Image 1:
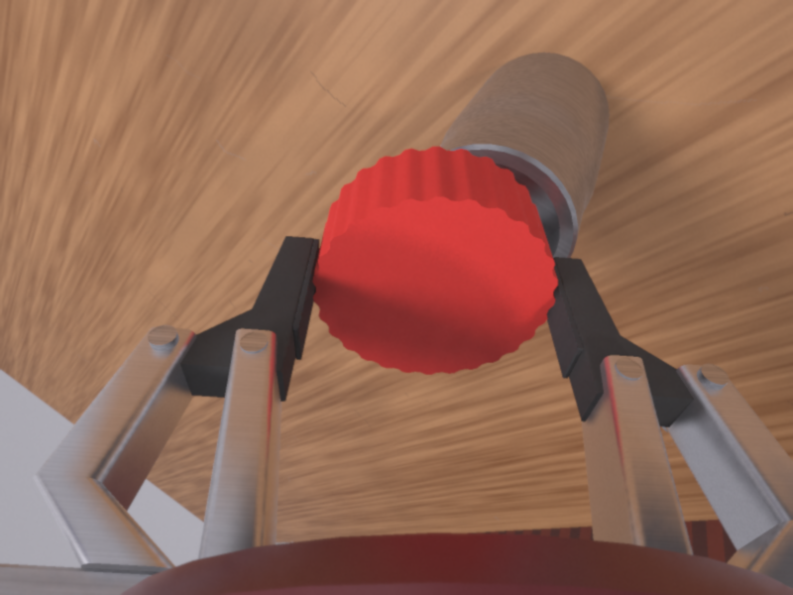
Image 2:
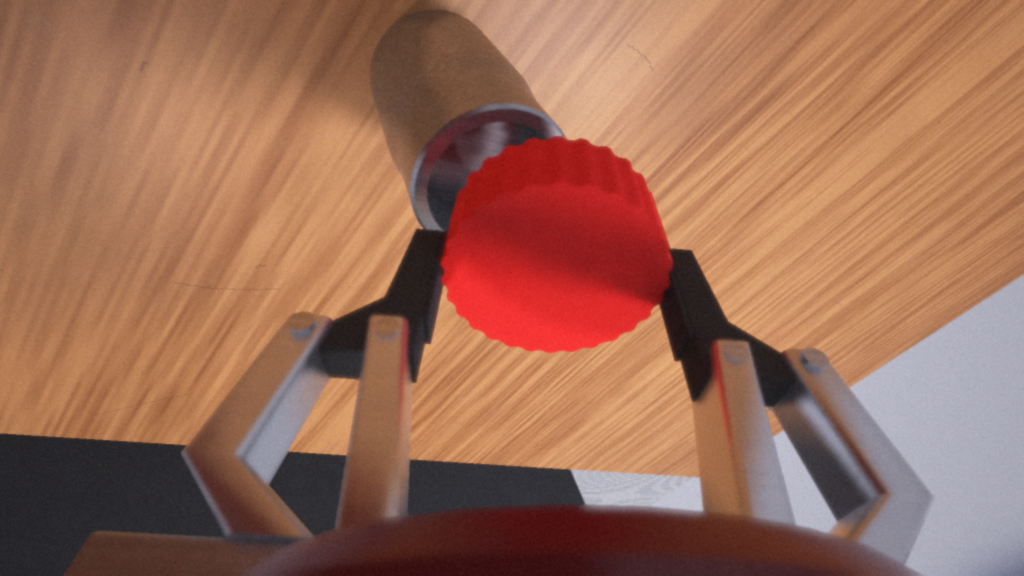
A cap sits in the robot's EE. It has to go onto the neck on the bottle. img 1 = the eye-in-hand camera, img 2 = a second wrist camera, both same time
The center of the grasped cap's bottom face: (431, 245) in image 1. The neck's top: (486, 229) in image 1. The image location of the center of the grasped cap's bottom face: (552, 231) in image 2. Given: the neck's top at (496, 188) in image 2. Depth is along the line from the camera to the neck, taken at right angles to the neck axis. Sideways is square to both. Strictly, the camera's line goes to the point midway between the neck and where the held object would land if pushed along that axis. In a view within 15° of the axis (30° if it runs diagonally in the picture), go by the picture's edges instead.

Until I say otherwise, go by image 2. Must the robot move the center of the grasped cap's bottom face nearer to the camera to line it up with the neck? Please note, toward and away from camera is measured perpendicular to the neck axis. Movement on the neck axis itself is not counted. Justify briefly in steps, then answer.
Image 2: leading end at (552, 231), neck at (496, 188)
Image 1: leading end at (431, 245), neck at (486, 229)
Let g be the gap along the axis, d the offset away from image 2's camera, and s the offset to the right in image 2
s ≈ 7.0 mm
In image 2 it looks 16.3 mm out along the axis: 0.6 g + 0.8 d - 0.04 s = 16.3
In image 1 it looks 9.2 mm out along the axis: 0.57 g - 0.63 d + 0.53 s = 9.2
Solving: g = 17.8 mm, d = 7.4 mm
Answer: yes
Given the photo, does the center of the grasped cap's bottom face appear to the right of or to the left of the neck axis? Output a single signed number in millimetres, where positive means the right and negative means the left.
7.0
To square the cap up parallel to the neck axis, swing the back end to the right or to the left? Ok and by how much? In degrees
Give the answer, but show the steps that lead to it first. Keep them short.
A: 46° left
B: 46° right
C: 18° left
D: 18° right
Leading end at (552, 231)
10 mm back along its center line: (553, 256)
If it were straight, that would be at (568, 255)
The difference has a component of 12.8 px to the left
At about 4.15 px/mm, that's 12.8 / 4.15 = 3.1 mm
Its back end leans asin(3.1 / 10) = 18° that way, so its leading end points to the right
Answer: D
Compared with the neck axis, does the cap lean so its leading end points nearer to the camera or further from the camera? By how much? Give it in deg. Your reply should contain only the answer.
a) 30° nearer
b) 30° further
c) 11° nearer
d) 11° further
d
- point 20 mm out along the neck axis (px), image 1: (464, 272)
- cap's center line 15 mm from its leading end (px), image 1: (432, 287)
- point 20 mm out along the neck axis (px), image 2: (520, 232)
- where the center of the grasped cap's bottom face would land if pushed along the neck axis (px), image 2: (528, 193)
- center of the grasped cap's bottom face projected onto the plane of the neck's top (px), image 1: (453, 209)
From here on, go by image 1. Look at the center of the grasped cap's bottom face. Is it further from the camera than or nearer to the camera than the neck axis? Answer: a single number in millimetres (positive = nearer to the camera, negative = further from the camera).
0.5
